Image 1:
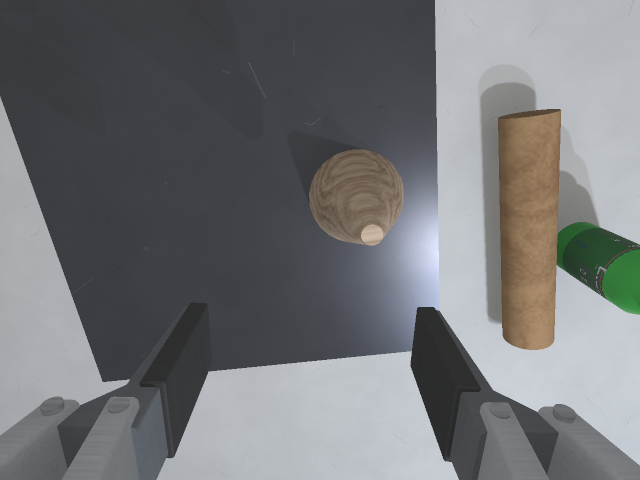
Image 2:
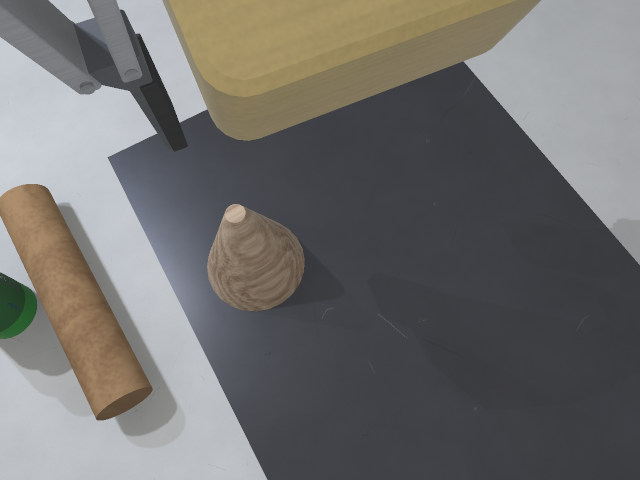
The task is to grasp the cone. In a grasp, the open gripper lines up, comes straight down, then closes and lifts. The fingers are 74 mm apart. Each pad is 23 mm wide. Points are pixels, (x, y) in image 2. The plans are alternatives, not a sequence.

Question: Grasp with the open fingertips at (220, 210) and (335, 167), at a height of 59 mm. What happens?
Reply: A finger hits the cone on the way in.

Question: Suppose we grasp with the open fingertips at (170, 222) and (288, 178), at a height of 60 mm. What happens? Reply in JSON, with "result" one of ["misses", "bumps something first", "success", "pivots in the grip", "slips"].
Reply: {"result": "slips"}

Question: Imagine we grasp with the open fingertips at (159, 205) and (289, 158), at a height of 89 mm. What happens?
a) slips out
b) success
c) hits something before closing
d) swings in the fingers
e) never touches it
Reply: e

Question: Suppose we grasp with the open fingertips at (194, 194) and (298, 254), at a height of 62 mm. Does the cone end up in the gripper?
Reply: Yes.

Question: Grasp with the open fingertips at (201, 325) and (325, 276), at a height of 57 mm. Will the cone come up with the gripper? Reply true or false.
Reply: false

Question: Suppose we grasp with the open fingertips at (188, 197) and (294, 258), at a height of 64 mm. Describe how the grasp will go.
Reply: It's held firmly, and lifts cleanly.

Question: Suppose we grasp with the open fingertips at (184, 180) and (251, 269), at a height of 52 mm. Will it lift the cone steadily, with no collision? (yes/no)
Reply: yes

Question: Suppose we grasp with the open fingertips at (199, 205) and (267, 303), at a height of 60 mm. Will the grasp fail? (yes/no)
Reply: no

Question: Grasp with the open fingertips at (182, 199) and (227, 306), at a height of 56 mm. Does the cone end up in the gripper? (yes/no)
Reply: no

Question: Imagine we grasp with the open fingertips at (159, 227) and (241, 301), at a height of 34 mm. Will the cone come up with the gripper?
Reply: No.

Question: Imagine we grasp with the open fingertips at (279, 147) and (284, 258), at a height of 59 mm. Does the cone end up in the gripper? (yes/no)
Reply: no
